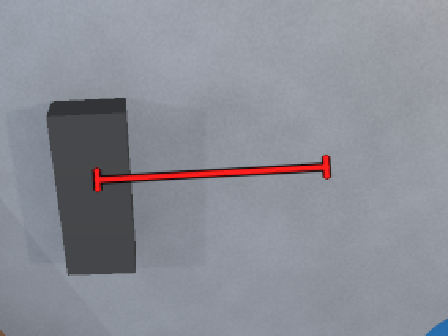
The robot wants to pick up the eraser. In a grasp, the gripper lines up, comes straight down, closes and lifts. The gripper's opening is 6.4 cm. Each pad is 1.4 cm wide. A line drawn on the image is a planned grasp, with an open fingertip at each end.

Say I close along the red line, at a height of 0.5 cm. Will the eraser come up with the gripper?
No.
